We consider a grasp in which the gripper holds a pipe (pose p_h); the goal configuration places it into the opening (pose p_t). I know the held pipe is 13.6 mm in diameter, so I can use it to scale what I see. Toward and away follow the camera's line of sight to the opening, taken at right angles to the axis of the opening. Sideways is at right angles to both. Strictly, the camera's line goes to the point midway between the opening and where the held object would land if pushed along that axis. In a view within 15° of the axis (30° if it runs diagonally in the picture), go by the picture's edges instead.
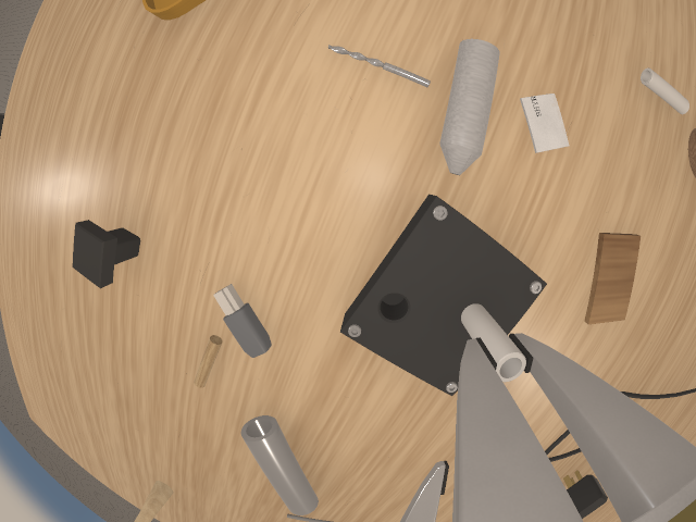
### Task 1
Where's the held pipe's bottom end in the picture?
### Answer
(473, 316)
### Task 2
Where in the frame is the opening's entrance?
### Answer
(394, 308)
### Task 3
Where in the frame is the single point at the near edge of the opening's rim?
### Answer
(388, 296)
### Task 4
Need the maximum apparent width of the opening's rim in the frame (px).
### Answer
28 px
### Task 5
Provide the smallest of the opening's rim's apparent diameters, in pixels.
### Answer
26 px
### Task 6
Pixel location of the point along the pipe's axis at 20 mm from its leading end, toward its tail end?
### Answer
(487, 334)
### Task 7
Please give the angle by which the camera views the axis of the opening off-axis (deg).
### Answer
23°
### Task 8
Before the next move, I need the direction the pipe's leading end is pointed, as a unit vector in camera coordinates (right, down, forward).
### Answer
[0.03, -0.26, 0.97]
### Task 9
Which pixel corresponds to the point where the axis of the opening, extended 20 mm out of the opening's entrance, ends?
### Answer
(396, 326)
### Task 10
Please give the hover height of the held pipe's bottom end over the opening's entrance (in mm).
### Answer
0.5 mm
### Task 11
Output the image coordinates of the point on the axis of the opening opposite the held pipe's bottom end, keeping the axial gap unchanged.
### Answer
(394, 308)
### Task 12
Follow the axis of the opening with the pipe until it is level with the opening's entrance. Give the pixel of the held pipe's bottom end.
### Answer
(473, 315)
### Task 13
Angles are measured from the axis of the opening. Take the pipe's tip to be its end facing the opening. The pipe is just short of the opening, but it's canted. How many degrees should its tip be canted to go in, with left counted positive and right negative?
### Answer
-2°
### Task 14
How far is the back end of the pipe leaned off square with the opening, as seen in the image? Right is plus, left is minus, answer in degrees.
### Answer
2°
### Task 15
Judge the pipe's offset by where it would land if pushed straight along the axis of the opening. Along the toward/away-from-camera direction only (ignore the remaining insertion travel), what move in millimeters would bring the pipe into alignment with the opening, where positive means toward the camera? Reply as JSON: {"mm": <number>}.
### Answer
{"mm": 20.7}
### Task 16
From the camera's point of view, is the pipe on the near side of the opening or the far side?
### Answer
The far side.
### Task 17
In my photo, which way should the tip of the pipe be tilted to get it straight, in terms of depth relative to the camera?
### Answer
Away from the camera
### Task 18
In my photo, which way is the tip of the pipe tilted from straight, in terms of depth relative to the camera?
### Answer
Toward the camera
